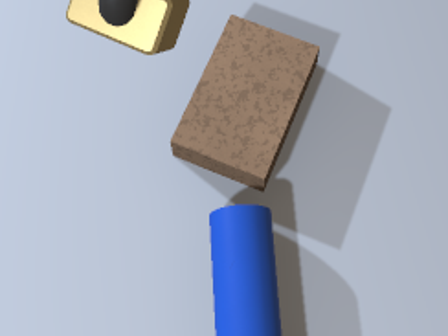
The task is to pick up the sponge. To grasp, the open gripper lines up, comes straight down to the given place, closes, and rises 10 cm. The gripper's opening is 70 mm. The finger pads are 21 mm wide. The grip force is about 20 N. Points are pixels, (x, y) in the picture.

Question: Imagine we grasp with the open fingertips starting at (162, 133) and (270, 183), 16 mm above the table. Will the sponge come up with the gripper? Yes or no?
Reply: Yes
